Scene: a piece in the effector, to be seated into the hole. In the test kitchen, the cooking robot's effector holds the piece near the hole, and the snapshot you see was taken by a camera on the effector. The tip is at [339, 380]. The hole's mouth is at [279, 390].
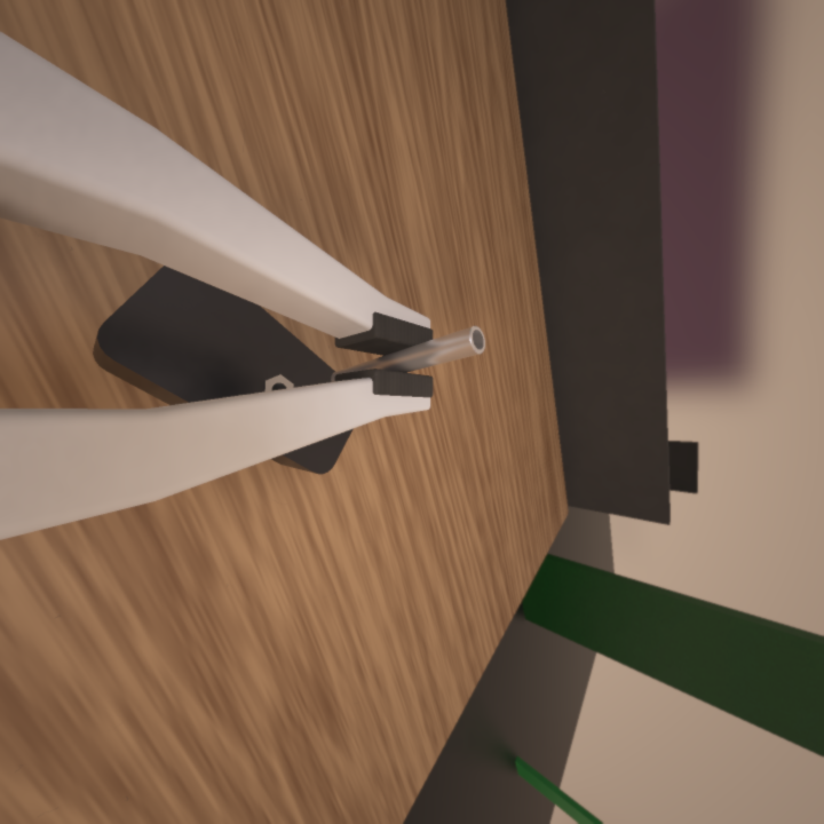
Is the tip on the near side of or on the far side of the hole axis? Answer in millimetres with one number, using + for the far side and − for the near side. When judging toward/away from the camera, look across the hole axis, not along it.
3
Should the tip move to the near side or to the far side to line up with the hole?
Near side
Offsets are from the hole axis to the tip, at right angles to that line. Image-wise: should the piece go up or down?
Down
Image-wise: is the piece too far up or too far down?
Too far up
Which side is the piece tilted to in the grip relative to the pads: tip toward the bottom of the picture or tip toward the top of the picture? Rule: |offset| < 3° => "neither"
Down
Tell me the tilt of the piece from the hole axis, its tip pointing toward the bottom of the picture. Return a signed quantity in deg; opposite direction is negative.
5.4
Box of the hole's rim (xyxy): [271, 382, 287, 398]
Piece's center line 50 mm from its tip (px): [441, 350]
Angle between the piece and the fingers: 89.2°
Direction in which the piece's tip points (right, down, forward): [-0.72, 0.09, 0.69]
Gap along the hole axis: 44 mm
